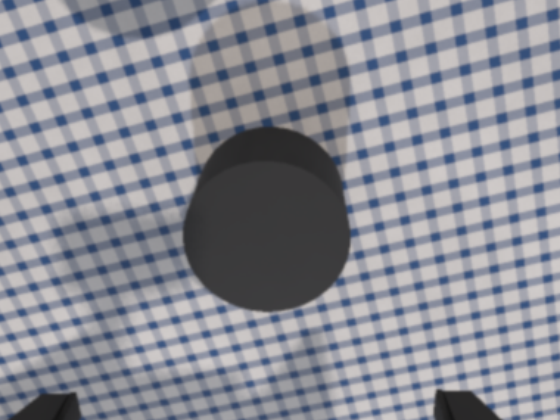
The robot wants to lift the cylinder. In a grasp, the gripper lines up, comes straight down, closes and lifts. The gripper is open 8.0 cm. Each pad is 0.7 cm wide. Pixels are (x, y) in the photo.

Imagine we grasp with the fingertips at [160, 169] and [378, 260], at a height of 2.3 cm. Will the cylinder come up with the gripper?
Yes
